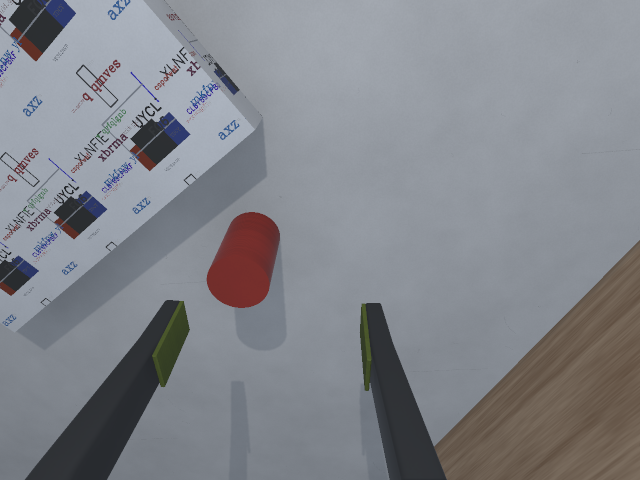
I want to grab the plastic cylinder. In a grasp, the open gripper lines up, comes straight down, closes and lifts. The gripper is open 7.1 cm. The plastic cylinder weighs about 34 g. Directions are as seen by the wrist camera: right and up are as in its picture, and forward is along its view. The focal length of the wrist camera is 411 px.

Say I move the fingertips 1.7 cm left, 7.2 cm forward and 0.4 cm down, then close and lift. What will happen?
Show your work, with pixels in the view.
Open fingertips: (197, 299) and (318, 300)
Their height above the table: 2.5 cm
Way in: clear.
Between the pads: nothing. They close 0.6 cm to the side of it.
Answer: The fingers miss it, and close on air.

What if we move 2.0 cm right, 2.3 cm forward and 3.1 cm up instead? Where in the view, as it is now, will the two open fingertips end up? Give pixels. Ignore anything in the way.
(246, 240) and (399, 241)

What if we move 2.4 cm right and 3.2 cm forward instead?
(256, 303) and (402, 305)

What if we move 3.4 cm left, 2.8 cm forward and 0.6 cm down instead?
(136, 317) and (283, 319)

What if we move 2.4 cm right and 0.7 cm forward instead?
(248, 312) and (414, 314)

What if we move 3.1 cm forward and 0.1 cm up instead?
(207, 300) and (354, 302)

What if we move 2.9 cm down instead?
(187, 386) and (360, 389)

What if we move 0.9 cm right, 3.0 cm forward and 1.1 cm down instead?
(226, 327) and (373, 329)

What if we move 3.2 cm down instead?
(187, 392) and (360, 396)
